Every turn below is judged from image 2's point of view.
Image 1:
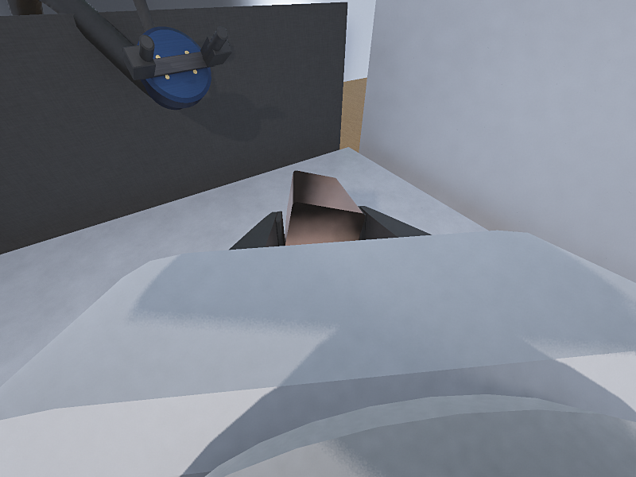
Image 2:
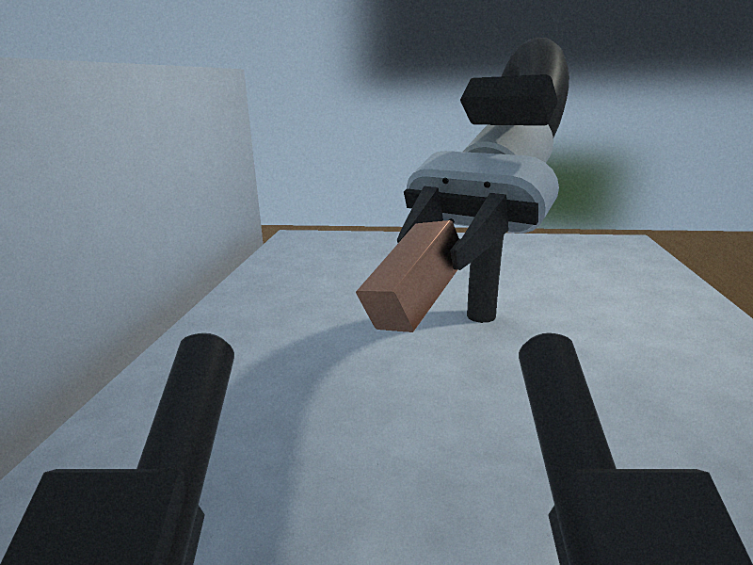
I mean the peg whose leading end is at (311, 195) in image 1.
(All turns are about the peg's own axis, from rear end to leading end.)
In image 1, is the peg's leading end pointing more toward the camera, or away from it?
Away
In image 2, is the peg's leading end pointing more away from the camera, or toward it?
Toward
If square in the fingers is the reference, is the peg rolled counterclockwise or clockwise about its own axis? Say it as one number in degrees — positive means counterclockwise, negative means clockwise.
14
